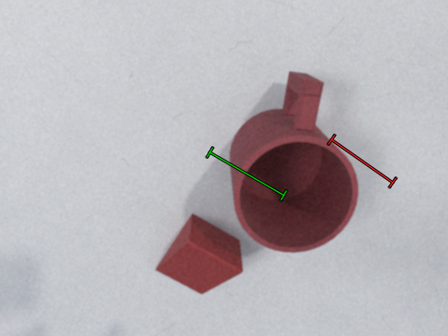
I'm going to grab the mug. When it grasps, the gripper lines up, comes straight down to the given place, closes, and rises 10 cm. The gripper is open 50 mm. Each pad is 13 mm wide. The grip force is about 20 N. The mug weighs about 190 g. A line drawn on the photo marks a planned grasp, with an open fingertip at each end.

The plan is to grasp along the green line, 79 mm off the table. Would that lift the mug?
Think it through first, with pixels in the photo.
Open fingertips: (209, 152) and (283, 195)
Way in: clear.
The fingers overlap it by 5 mm from their tips.
Width at the pads: 4 mm
Once gripped, the pads press on it head-on.
Weight: about 190 g
Center of mass: (285, 162), 32 mm horizontally from the middle of where it's gripped
The pads can hold that.
Answer: Yes
